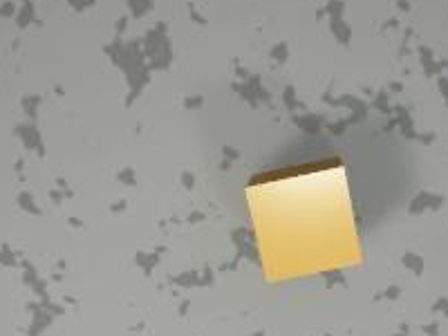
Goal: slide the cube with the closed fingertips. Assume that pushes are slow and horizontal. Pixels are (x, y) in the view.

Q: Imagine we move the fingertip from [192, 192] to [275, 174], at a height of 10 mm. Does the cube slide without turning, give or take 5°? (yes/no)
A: no
